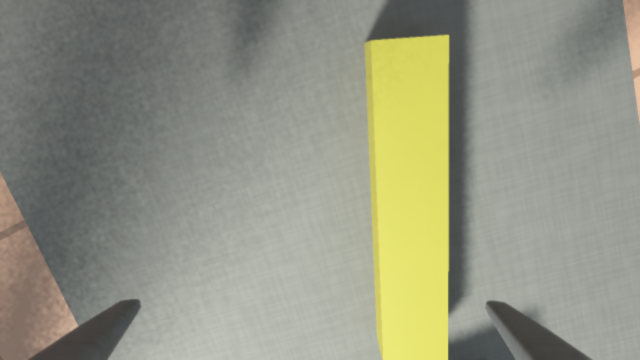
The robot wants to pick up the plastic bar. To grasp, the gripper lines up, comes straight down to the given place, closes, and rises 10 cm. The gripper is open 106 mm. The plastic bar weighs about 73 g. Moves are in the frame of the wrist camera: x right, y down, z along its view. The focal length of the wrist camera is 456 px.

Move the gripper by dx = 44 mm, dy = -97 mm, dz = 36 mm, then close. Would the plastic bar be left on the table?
Yes

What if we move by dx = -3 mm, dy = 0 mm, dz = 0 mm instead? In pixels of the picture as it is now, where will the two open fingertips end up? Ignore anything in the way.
[130, 304] and [474, 305]

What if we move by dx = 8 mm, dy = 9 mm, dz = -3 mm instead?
[164, 337] and [516, 338]

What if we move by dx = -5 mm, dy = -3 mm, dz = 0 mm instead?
[124, 293] and [469, 295]

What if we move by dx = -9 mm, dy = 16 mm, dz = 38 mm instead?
[156, 317] and [427, 318]
